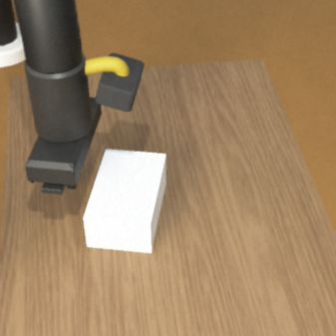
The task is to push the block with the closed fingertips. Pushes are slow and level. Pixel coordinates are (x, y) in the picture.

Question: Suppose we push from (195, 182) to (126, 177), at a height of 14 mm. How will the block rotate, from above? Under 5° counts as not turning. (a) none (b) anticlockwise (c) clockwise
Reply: b
